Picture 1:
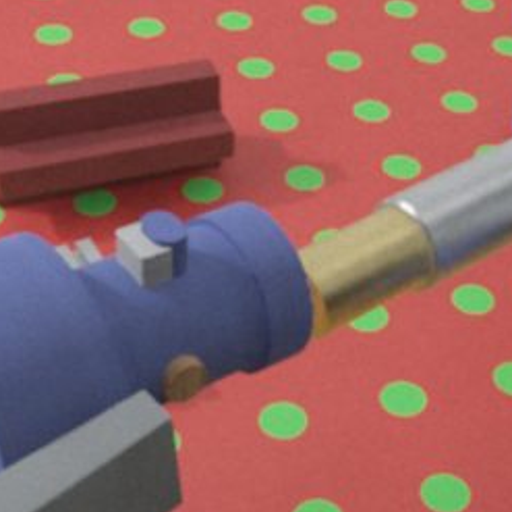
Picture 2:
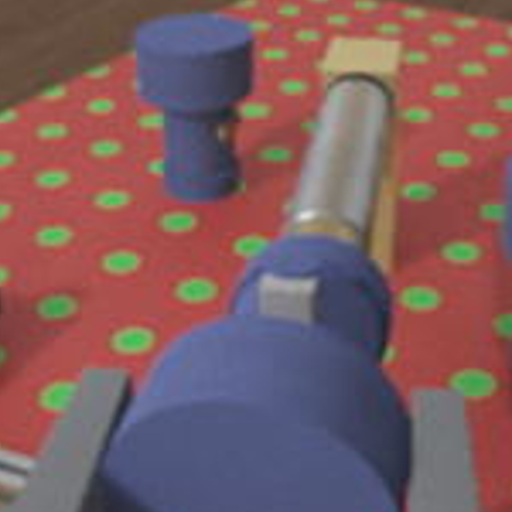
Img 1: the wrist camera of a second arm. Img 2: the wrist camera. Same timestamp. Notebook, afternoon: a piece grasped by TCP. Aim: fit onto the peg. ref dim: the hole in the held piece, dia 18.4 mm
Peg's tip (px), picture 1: (298, 300)
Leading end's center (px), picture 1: (265, 280)
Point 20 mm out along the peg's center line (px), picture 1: (213, 343)
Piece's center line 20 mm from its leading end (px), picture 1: (168, 318)
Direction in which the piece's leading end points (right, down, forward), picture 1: [0.75, -0.38, 0.54]
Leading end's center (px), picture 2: (316, 302)
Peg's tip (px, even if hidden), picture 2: (308, 324)
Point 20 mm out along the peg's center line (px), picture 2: (293, 388)
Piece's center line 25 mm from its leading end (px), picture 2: (291, 381)
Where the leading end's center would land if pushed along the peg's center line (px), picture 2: (323, 271)
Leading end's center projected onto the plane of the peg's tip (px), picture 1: (312, 257)
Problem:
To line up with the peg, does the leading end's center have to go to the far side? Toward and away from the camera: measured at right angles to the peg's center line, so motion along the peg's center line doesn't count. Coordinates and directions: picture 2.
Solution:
Yes
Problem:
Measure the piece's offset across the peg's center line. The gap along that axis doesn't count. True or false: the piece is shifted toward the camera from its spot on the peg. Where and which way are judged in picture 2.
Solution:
True
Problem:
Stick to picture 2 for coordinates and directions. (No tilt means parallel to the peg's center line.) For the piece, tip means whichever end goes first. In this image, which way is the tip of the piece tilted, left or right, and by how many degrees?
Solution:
Right, 3 degrees
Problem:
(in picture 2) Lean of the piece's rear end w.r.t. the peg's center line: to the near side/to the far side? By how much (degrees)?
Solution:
3 deg to the near side
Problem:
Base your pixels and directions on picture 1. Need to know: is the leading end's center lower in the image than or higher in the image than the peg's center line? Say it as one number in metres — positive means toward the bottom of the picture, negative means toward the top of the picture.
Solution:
-0.006
